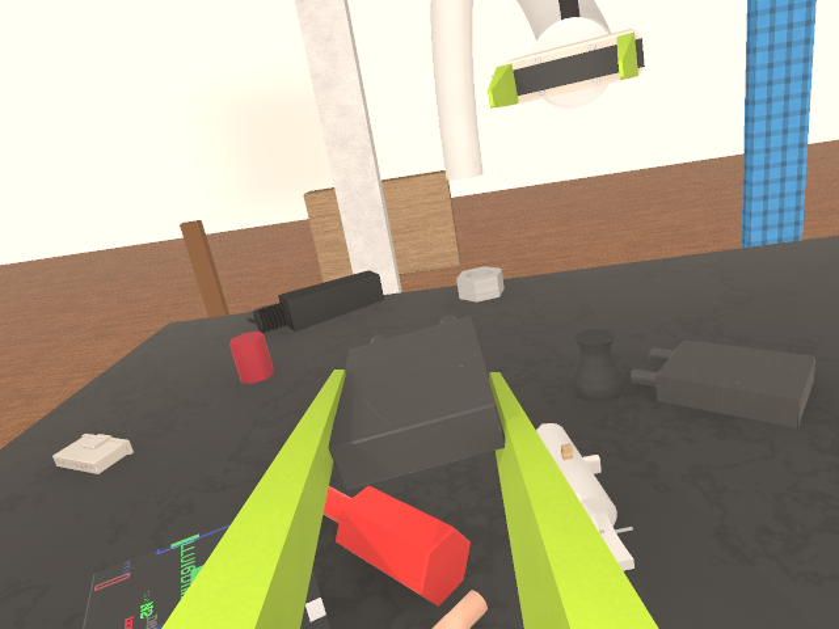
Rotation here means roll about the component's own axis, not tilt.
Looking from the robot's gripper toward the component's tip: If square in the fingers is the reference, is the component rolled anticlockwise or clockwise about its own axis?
anticlockwise

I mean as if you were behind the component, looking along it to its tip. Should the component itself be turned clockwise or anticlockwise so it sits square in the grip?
clockwise

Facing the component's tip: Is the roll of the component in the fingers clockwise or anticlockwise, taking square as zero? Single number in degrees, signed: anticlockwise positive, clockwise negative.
-18

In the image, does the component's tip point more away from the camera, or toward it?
away
